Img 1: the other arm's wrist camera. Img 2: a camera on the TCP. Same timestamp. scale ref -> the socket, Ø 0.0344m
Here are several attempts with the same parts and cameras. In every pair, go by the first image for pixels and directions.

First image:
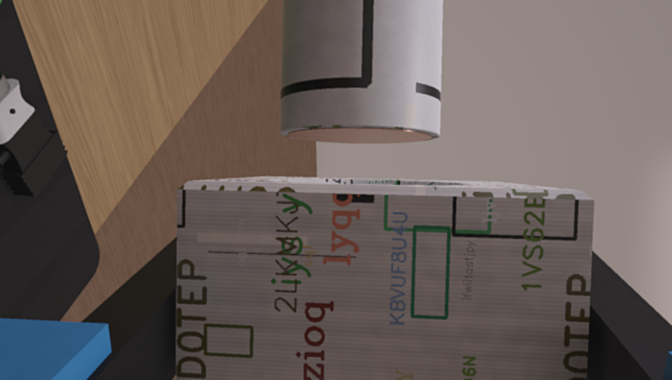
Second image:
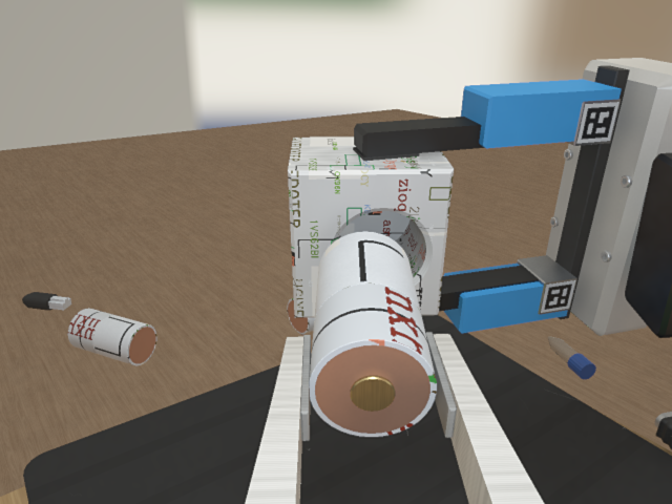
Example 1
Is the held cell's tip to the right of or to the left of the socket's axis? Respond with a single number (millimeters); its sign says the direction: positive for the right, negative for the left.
-2
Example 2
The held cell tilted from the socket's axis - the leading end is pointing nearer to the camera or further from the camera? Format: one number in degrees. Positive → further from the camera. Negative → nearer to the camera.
-2.4
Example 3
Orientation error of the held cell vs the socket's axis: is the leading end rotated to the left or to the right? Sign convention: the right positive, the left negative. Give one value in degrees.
0.1
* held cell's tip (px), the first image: (359, 137)

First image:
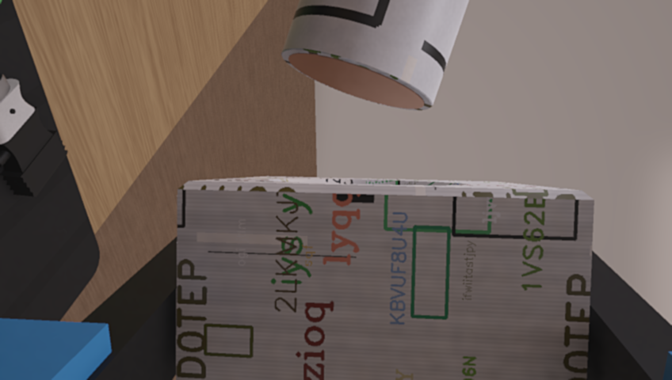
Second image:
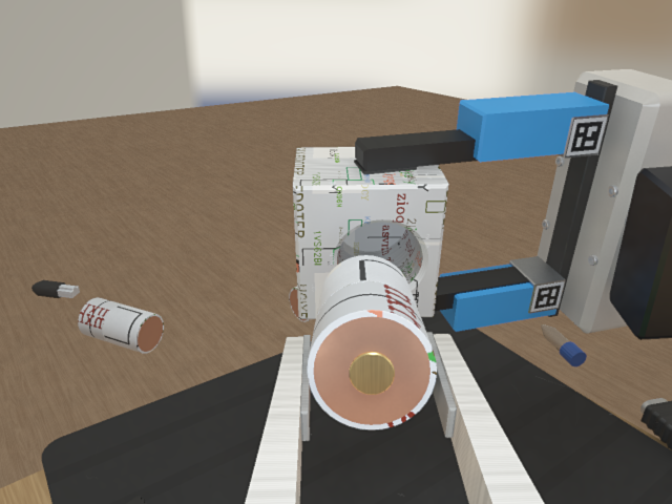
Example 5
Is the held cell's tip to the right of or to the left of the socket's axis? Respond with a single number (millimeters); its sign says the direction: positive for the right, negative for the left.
-3
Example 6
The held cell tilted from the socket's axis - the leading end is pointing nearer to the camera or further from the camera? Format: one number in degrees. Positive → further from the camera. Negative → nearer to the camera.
-2.7
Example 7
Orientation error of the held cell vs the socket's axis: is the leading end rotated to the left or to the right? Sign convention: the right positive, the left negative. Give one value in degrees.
-17.6
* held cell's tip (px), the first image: (355, 83)

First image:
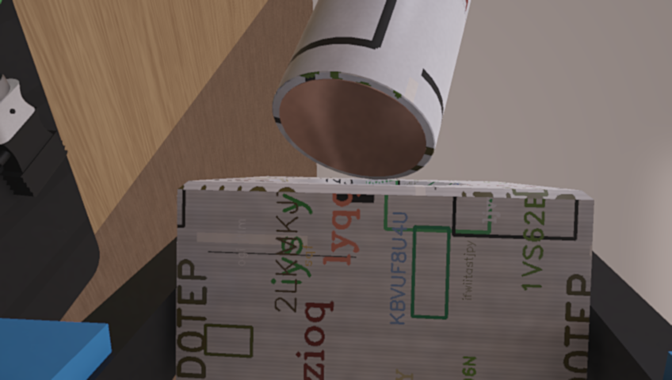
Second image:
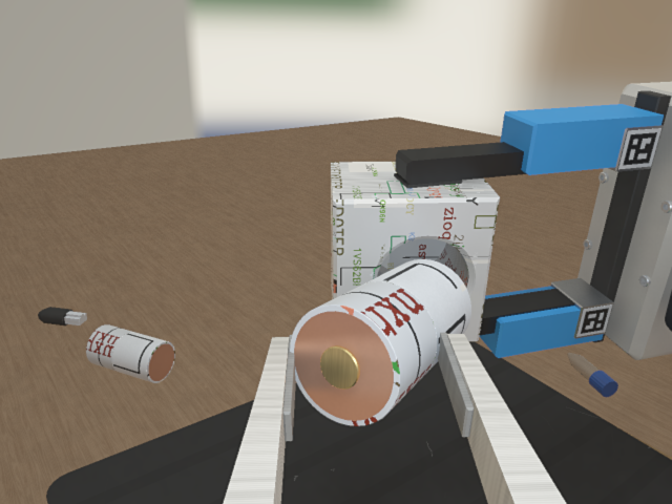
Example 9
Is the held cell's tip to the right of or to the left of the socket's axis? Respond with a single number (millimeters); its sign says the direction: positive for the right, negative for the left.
-3
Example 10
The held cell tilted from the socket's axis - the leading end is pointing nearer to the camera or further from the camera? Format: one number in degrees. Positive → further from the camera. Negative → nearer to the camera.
-32.3
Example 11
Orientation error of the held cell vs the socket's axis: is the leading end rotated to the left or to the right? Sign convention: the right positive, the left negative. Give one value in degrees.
-14.1
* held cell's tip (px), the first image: (350, 133)

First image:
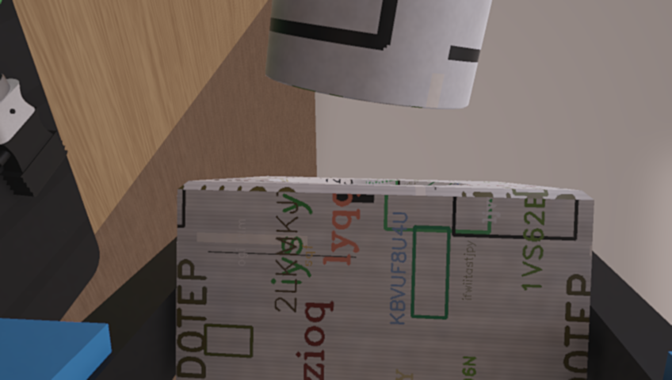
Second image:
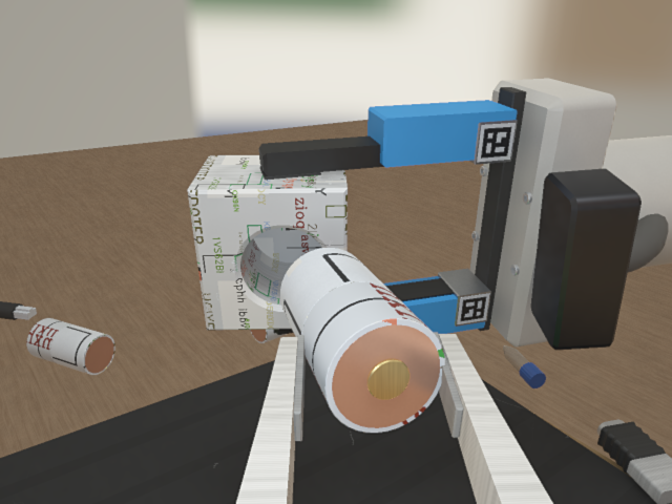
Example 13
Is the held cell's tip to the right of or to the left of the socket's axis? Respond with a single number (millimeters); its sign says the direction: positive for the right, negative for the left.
-1
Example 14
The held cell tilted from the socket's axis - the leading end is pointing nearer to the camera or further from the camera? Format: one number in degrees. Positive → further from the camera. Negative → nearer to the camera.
15.2
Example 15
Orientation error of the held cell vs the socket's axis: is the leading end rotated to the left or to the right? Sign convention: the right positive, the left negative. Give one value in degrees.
-8.0
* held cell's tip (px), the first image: (365, 89)

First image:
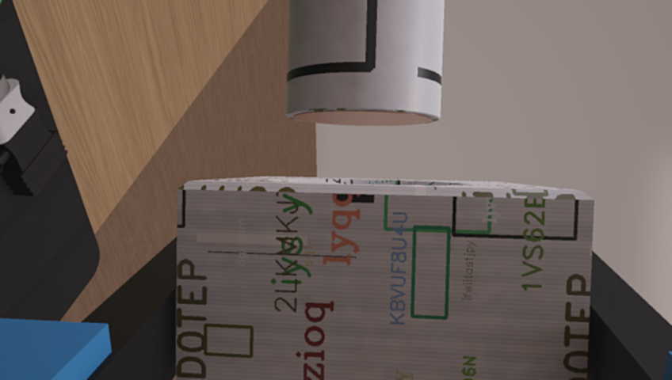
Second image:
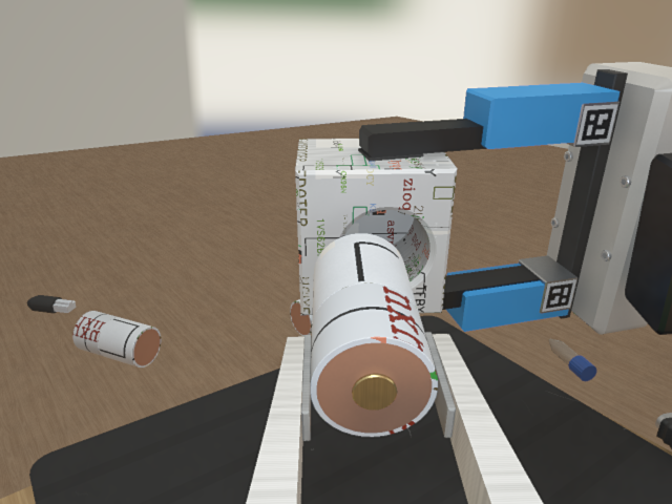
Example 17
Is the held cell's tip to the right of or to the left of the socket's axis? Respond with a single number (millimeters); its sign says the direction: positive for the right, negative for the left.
-1
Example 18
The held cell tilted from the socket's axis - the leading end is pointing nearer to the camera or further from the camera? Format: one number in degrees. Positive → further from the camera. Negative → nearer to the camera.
-0.3
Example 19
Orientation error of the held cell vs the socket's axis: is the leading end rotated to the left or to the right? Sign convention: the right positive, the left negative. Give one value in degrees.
-0.3
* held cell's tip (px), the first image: (362, 119)

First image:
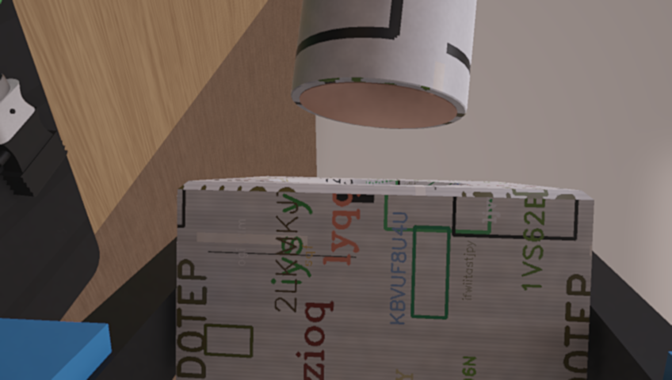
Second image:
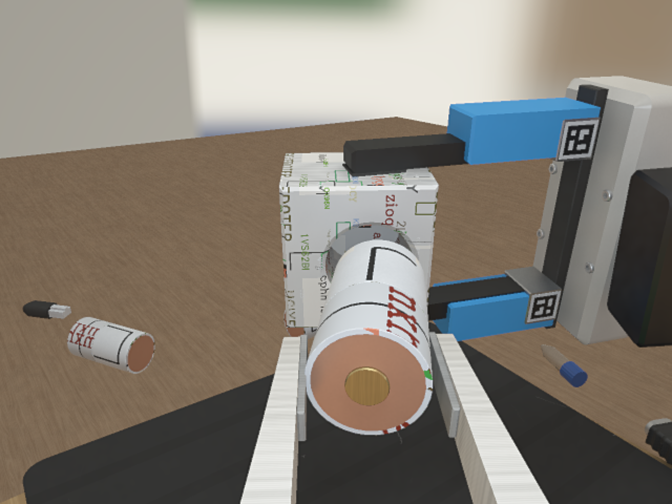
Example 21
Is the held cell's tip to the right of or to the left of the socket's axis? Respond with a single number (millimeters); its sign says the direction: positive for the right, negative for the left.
2
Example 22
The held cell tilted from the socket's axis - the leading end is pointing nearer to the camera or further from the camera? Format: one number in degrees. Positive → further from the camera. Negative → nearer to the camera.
-8.6
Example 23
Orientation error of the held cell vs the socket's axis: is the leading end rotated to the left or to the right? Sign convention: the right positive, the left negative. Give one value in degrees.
-4.6
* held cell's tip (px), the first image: (377, 108)
